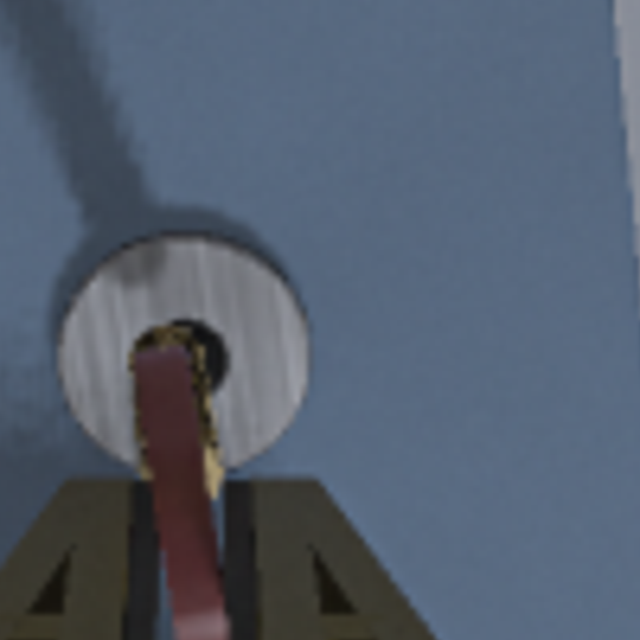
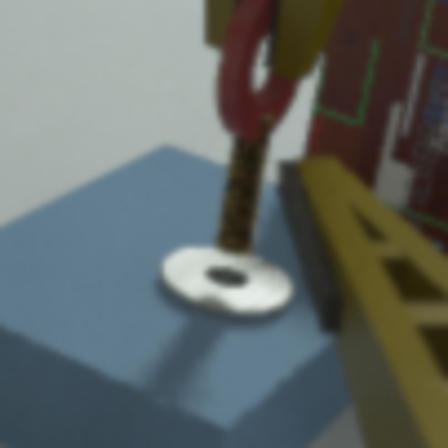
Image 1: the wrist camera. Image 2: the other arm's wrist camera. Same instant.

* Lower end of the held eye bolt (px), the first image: (165, 357)
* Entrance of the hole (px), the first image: (184, 361)
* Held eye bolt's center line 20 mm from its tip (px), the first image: (180, 463)
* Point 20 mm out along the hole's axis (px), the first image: (184, 448)
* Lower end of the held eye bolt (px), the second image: (232, 249)
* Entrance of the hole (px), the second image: (227, 277)
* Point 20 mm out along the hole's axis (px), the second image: (249, 159)
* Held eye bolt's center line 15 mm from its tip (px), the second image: (248, 156)
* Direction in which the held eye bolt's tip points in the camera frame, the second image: [-0.13, 0.95, 0.27]
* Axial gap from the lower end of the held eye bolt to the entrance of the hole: 6 mm
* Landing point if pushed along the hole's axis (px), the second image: (226, 284)
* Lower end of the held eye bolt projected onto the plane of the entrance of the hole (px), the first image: (165, 334)
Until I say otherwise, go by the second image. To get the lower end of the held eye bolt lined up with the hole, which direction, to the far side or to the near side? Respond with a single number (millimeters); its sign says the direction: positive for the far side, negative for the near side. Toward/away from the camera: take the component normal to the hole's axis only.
+3
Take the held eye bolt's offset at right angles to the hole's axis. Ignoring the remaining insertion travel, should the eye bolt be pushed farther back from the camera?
Yes.
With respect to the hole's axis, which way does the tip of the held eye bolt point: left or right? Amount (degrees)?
Right, 1°
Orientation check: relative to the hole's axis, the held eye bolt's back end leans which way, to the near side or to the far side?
Far side
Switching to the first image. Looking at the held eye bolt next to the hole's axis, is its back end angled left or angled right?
Right
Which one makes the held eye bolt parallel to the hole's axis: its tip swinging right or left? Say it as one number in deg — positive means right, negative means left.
+4
